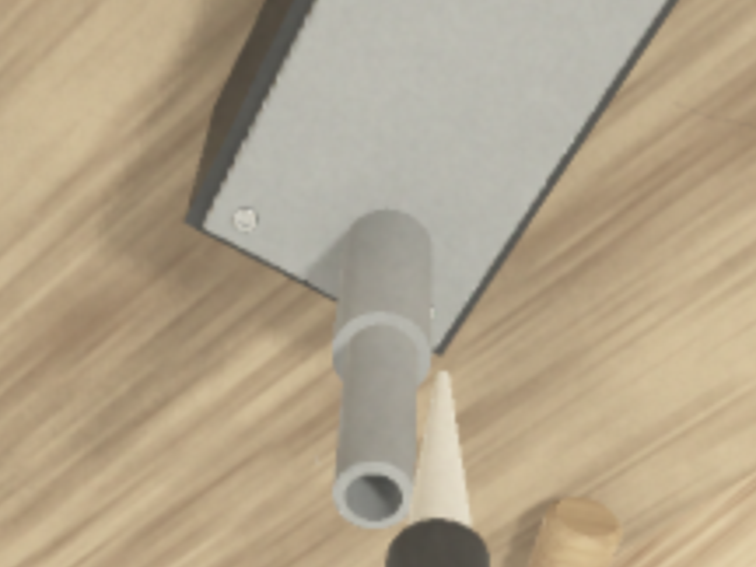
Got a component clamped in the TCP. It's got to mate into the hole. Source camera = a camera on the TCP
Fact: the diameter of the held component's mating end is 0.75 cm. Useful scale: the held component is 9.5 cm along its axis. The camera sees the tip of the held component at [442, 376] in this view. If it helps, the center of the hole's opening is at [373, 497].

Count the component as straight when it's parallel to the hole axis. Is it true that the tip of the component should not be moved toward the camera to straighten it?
No

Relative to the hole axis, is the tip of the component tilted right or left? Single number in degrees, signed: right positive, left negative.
+0.7

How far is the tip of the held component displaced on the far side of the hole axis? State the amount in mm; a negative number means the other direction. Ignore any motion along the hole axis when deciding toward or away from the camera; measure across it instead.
-27.8

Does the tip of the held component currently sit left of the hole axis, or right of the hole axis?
right

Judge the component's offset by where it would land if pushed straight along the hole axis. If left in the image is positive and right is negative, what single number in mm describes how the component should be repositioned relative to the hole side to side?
+8.1 mm

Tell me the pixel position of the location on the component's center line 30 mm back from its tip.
[438, 525]

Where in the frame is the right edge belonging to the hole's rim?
[402, 498]

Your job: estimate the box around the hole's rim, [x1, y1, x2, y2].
[344, 473, 402, 521]

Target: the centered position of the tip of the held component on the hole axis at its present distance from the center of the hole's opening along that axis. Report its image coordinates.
[369, 562]

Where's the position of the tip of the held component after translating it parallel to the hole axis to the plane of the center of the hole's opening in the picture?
[442, 315]
